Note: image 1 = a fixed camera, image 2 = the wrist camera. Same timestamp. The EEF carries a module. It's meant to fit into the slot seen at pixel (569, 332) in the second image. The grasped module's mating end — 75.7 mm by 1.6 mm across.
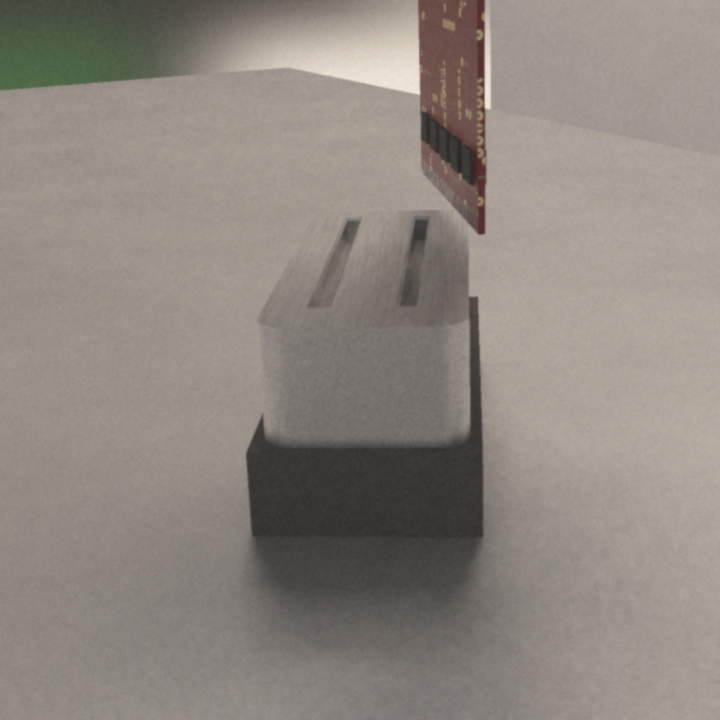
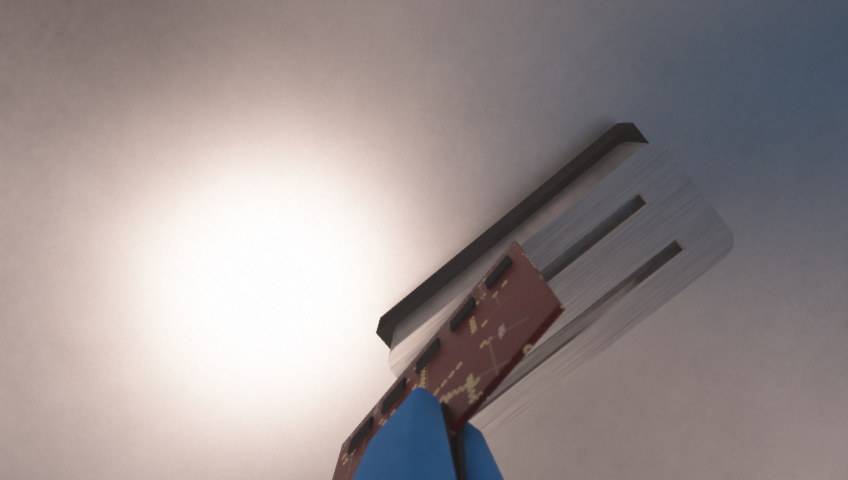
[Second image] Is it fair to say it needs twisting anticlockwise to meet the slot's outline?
No

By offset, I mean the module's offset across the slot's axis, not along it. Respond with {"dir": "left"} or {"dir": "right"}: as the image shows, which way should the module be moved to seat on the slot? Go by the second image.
{"dir": "right"}
